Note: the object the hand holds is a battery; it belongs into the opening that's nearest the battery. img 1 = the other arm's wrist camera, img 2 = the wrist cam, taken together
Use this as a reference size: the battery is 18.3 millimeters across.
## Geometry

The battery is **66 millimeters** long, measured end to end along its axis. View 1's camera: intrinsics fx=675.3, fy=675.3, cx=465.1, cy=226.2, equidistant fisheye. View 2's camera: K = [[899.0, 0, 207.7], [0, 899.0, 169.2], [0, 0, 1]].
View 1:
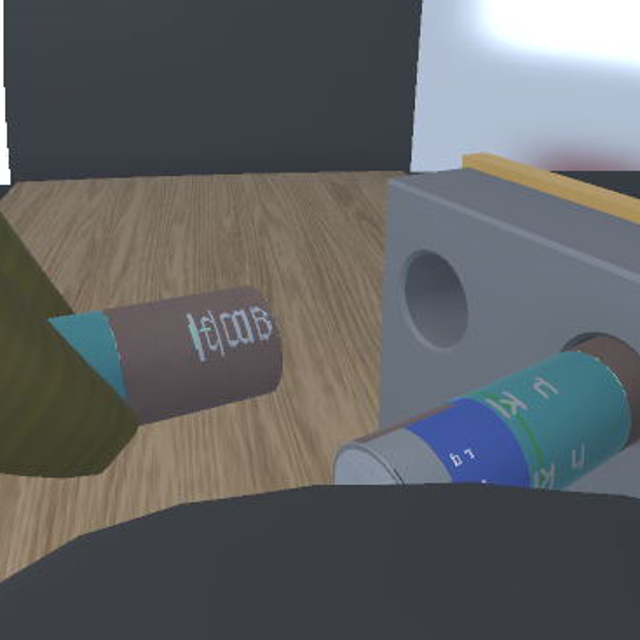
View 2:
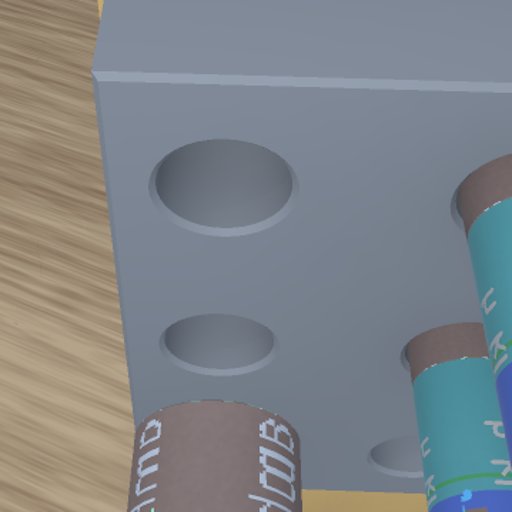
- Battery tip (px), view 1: (258, 339)
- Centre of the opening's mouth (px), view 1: (431, 302)
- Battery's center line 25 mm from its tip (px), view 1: (114, 369)
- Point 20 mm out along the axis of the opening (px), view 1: (347, 326)
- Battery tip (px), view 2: (217, 439)
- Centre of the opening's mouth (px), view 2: (223, 190)
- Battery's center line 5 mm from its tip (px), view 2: (215, 482)
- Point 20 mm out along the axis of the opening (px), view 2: (220, 312)
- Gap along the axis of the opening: 38.0 mm
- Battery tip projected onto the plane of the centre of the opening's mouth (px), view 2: (224, 180)
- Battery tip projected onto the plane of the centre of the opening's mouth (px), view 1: (432, 291)

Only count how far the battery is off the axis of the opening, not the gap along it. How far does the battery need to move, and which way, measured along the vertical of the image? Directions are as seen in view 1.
1.9 mm toward the bottom

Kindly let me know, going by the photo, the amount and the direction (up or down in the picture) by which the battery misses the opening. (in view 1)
Up, 1.9 mm

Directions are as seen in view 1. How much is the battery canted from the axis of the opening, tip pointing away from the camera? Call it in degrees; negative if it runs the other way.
+1.1

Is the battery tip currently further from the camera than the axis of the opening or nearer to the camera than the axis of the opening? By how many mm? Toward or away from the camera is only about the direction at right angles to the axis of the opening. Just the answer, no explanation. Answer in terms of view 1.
Nearer, 1.3 mm

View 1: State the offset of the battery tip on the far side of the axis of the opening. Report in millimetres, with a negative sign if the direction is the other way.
-1.3

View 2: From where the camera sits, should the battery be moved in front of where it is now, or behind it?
behind

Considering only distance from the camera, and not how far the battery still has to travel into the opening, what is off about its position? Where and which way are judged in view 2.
It is too close to the camera
